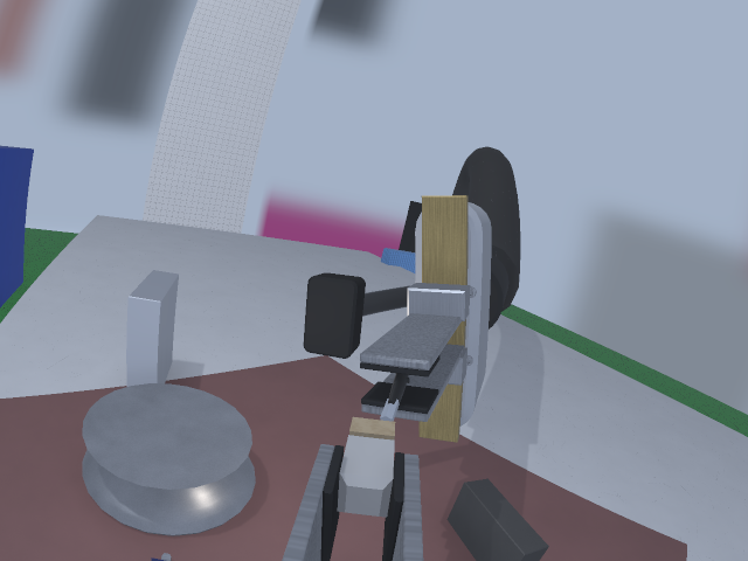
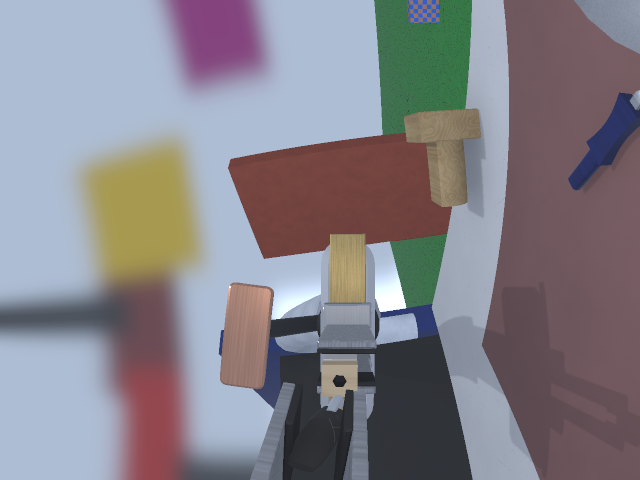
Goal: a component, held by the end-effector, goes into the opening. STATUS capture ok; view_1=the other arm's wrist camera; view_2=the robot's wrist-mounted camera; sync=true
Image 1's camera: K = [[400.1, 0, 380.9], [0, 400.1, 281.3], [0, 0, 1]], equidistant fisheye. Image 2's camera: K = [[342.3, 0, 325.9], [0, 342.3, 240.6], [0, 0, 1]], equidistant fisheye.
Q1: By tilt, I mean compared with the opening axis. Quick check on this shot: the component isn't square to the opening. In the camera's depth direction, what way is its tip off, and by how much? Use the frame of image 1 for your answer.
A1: Away from the camera, 12°

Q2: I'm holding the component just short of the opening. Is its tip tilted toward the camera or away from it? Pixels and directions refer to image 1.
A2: Away from the camera.

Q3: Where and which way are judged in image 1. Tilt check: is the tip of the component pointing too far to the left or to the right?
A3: left

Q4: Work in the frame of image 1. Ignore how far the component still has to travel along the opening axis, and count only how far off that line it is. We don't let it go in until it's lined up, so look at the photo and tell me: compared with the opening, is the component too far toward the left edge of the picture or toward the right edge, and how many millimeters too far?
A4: Toward the right edge, 3.4 mm

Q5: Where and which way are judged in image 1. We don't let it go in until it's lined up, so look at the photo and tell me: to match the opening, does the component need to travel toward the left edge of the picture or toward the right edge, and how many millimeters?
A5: Toward the left edge, 3.4 mm
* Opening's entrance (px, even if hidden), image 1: [372, 437]
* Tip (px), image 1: [386, 421]
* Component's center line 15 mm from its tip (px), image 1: [397, 390]
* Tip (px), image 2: [338, 400]
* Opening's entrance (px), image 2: [339, 381]
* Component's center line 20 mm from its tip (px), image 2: [318, 436]
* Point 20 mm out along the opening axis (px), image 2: [337, 401]
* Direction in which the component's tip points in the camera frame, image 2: [0.28, -0.05, 0.96]
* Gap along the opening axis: 9.4 mm
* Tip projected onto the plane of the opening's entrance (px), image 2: [339, 390]
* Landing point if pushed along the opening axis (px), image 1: [384, 439]

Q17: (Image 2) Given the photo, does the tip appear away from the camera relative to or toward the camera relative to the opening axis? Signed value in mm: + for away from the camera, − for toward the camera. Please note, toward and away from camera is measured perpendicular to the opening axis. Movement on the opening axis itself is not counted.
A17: 3.3

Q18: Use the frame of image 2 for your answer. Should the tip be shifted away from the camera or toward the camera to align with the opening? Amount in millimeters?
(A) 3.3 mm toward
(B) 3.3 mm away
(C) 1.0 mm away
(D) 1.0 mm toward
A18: A
